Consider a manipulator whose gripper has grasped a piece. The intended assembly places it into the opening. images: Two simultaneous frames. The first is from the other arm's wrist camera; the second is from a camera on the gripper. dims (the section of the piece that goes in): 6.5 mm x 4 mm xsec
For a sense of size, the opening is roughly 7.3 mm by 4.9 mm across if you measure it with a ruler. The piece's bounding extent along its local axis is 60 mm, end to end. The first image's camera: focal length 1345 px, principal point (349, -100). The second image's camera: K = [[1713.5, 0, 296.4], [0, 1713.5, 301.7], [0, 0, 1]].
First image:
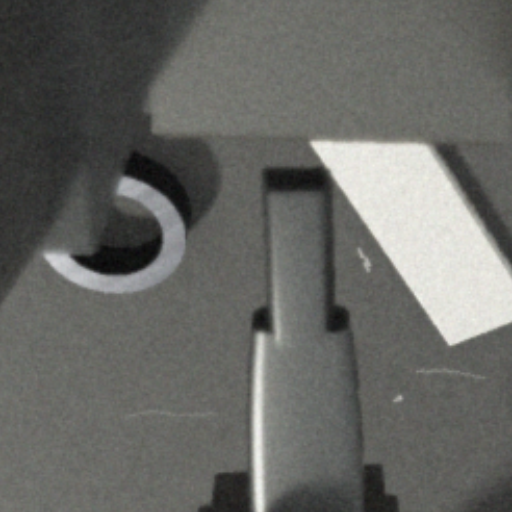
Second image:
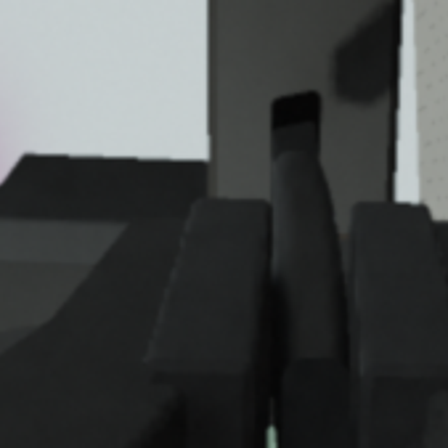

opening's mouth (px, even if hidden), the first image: (300, 97)
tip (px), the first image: (295, 179)
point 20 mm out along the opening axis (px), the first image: (296, 289)
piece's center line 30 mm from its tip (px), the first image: (305, 438)
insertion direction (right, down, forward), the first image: [0.03, -0.94, -0.35]
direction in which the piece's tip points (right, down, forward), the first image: [-0.02, -0.92, -0.38]
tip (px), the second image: (292, 155)
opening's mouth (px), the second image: (295, 126)
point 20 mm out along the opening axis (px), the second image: (292, 195)
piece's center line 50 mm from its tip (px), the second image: (309, 363)
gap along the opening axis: 8 mm
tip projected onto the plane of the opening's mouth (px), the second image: (294, 129)
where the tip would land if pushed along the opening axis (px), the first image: (297, 98)
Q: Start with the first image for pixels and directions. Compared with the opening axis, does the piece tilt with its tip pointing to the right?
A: no
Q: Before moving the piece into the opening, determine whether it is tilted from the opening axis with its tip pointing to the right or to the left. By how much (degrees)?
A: left, 3 degrees
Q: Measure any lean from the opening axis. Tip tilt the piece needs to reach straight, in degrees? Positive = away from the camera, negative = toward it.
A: +2°
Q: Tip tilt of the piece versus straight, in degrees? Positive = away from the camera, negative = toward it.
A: -2°
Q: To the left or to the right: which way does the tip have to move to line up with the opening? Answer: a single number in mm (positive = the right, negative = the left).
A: 0
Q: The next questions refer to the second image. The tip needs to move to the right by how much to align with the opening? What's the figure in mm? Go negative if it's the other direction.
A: 0
